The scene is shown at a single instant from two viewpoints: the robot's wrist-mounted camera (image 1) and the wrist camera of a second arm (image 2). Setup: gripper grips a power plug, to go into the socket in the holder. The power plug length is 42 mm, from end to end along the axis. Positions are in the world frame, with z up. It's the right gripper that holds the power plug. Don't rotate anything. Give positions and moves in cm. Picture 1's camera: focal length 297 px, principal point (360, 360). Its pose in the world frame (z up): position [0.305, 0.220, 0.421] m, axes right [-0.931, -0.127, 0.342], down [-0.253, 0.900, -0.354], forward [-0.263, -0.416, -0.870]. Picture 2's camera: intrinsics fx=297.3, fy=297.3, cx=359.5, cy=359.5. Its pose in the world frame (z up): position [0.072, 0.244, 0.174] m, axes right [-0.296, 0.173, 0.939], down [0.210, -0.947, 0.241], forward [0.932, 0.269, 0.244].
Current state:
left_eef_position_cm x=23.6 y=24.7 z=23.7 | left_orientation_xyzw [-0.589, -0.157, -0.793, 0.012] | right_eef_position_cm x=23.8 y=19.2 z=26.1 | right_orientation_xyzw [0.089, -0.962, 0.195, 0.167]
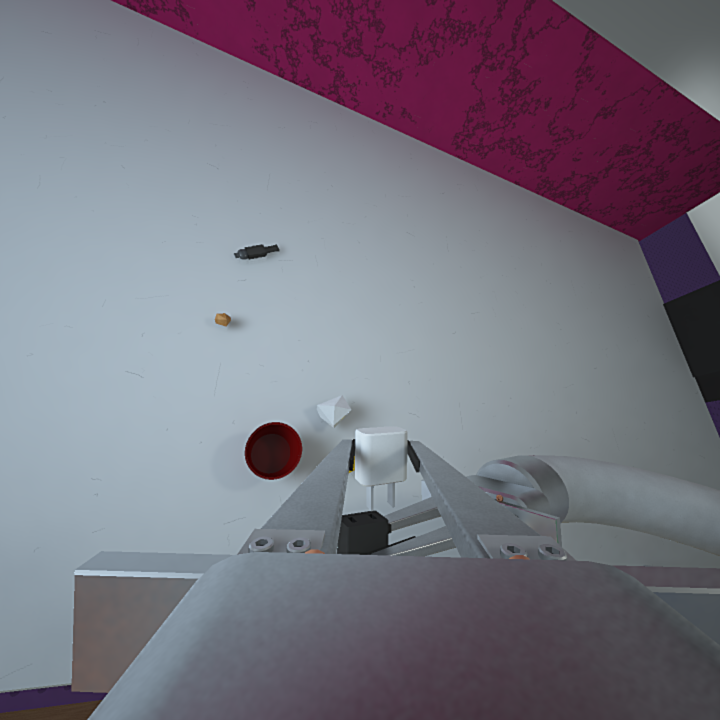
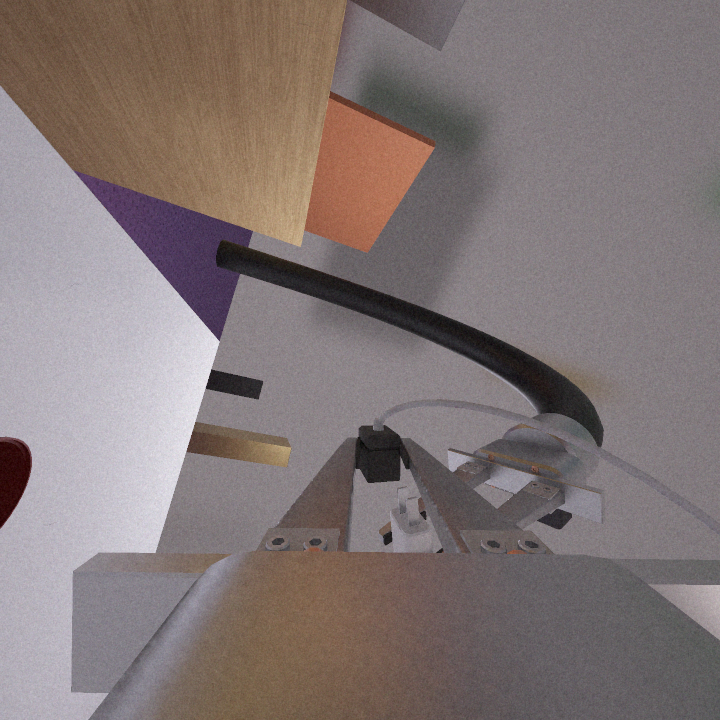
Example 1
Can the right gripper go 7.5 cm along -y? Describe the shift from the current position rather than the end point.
x=0.0 y=-7.5 z=0.0
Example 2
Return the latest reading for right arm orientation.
[0.089, -0.962, 0.195, 0.167]
